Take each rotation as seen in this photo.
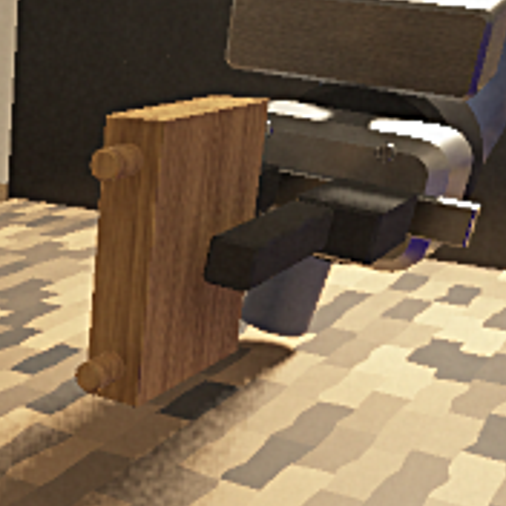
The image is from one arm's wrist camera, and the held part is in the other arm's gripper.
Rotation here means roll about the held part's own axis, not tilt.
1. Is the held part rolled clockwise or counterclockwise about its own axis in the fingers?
Counterclockwise
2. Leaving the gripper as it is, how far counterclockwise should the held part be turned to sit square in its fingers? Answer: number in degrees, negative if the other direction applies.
-5
